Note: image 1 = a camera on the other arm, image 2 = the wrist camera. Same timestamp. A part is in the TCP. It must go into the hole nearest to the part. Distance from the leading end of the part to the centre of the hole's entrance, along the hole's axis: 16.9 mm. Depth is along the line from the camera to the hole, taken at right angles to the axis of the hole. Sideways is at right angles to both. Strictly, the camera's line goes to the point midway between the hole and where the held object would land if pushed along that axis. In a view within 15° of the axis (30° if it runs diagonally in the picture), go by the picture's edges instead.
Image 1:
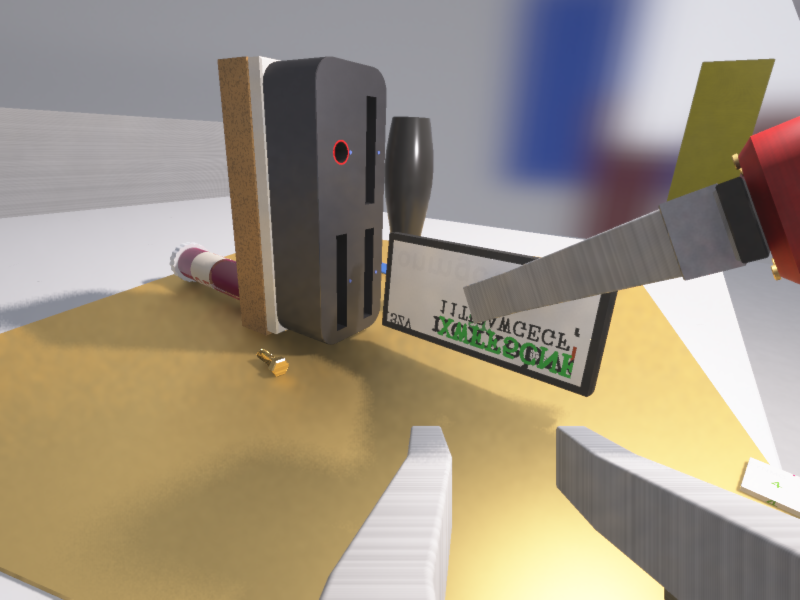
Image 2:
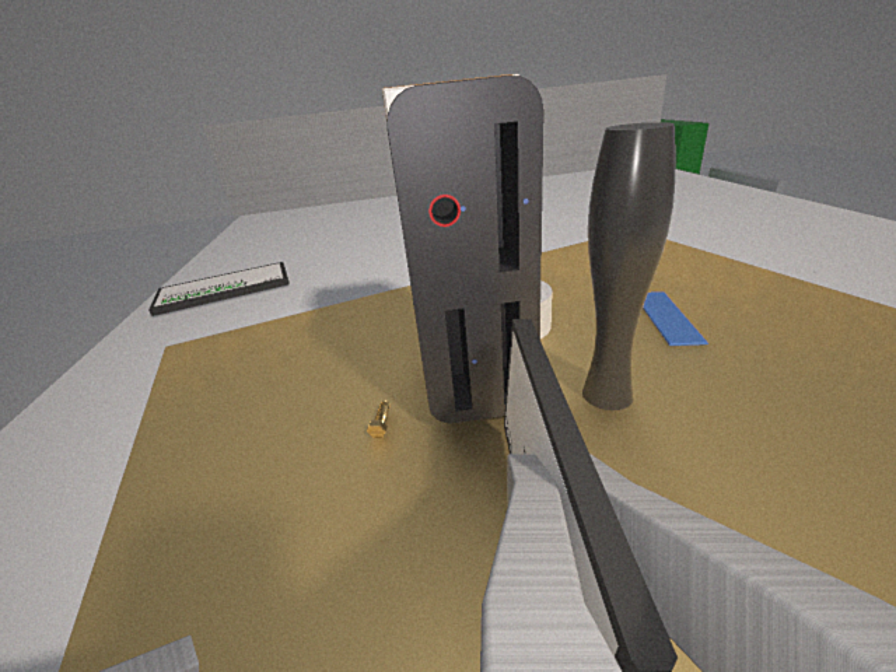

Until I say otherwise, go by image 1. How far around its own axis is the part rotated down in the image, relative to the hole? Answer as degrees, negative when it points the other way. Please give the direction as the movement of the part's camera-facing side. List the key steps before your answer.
Across its tip, its midline runs from (384, 321) to (392, 234)
Matched to the hole, that would run from (387, 320) to (389, 234)
So it's rolled about 6° up in the image
So: -6
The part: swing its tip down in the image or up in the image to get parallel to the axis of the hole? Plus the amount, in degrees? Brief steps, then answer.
Tip at (388, 279)
50 mm back along its center line: (457, 297)
If it were straight, that would be at (461, 297)
The difference has a component of 1.2 px down in the image
At about 1.82 px/mm, that's 1.2 / 1.82 = 0.7 mm
Its rear end leans asin(0.7 / 50) = 1° that way, so its tip points up in the image
So: 1 degree down
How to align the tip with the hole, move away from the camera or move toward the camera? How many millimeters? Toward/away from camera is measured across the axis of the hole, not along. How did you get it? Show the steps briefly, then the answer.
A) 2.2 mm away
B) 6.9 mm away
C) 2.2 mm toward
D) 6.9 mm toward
Image 1: tip at (388, 279), hole at (368, 274)
Image 2: tip at (516, 374), hole at (511, 356)
Let g be the gap along the axis, d the offset away from image 1's camera, and s the offset downward in image 1
s ≈ -0.1 mm
In image 1 it looks 12.4 mm out along the axis: 0.81 g + 0.59 d = 12.4
In image 2 it looks -1.6 mm across the axis (right is positive): 0.77 d - 0.64 s = -1.6
Solving: g = 16.9 mm, d = -2.2 mm
So: A
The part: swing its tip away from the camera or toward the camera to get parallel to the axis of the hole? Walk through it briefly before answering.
Tip at (388, 279)
50 mm back along its center line: (457, 297)
If it were straight, that would be at (461, 297)
The difference has a component of 3.1 px toward the camera
At about 0.74 px/mm, that's 3.1 / 0.74 = 4.2 mm
Its rear end leans asin(4.2 / 50) = 5° that way, so its tip points away from the camera
So: Toward
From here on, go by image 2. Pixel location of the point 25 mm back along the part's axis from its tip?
(526, 409)
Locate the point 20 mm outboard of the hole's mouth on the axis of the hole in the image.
(522, 379)
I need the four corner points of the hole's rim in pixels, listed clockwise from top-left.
(500, 303), (520, 300), (521, 402), (504, 404)
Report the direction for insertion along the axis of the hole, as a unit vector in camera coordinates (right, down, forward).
[-0.11, -0.49, 0.87]
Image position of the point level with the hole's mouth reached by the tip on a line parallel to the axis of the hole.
(507, 355)
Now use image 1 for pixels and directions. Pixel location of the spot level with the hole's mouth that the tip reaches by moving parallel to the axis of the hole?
(366, 273)
